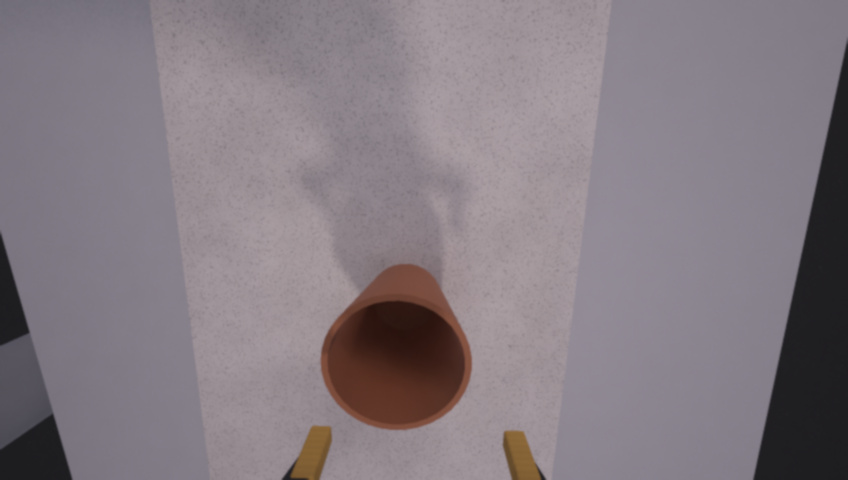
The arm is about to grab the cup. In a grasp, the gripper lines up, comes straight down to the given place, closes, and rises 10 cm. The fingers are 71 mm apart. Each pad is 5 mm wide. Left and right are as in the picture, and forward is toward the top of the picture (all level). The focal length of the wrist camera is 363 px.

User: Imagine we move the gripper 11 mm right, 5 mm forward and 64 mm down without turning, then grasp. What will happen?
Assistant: It's held firmly, and lifts cleanly.

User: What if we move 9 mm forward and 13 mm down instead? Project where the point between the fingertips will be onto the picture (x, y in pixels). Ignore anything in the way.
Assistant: (418, 396)

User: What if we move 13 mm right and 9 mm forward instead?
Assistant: (448, 416)

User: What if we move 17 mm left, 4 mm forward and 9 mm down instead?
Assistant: (378, 411)

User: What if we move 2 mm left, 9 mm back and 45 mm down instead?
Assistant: (416, 389)

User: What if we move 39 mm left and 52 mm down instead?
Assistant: (348, 366)

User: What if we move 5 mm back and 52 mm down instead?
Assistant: (419, 373)

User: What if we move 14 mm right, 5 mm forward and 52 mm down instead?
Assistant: (445, 357)
